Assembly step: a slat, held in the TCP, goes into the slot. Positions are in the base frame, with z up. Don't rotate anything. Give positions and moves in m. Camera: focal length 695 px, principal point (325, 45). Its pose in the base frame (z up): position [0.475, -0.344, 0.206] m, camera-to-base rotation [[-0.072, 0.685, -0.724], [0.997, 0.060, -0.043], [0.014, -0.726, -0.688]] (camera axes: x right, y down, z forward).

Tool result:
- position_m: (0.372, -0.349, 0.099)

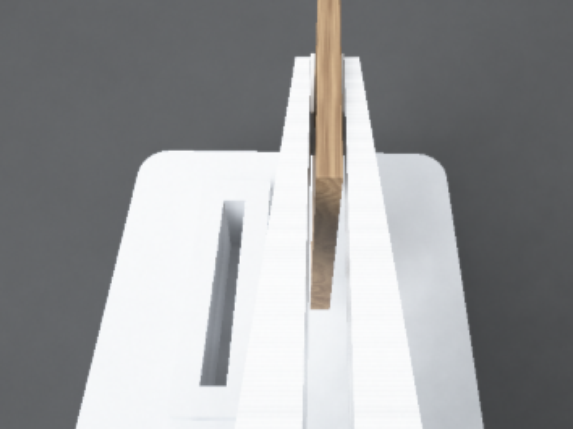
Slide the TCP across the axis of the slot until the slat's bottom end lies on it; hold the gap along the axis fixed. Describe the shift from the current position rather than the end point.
(0.014, -0.024, 0.000)
